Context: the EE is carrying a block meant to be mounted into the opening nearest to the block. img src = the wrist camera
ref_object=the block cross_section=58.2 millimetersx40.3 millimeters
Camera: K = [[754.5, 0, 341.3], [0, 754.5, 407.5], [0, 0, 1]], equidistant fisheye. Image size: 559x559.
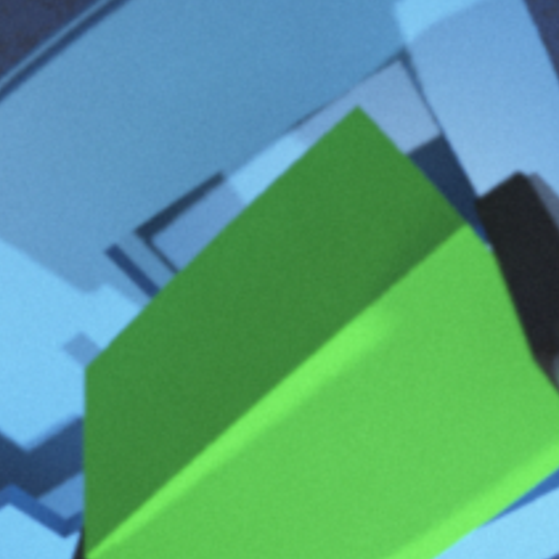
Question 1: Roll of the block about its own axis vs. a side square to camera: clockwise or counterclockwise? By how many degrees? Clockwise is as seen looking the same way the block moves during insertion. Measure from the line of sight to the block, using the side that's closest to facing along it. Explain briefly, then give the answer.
Across its leading end, its midline runs from (177, 427) to (439, 194)
Square to the camera, that would run from (133, 383) to (467, 251)
So it's rolled about 24° counterclockwise
So: counterclockwise, 24 degrees

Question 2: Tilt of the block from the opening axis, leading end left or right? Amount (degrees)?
left, 5 degrees

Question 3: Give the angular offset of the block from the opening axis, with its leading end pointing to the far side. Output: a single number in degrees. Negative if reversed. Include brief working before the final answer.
If it were straight, the block would be seen about 39° from end-on
It's seen about 35° from end-on
Its tail end leans 39 - 35 = 4° to the near side, so its leading end points to the far side
So: 4

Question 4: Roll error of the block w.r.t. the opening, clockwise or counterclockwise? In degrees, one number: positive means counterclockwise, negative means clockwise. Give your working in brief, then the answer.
Across its leading end, its midline runs from (177, 427) to (439, 194)
Matched to the opening, that would run from (158, 413) to (453, 214)
So it's rolled about 9° counterclockwise
So: 9

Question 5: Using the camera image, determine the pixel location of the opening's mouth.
(310, 240)

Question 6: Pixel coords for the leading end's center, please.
(299, 315)

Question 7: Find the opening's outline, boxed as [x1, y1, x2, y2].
[102, 58, 501, 386]

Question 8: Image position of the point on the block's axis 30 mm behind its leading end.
(348, 441)

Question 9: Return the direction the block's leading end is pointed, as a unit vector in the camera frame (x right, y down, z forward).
[-0.25, -0.63, 0.73]

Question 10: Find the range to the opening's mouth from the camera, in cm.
13.5 cm

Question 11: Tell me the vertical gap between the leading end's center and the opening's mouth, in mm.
18.5 mm

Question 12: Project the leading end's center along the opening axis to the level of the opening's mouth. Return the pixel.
(284, 252)

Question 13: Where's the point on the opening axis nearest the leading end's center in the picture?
(328, 302)
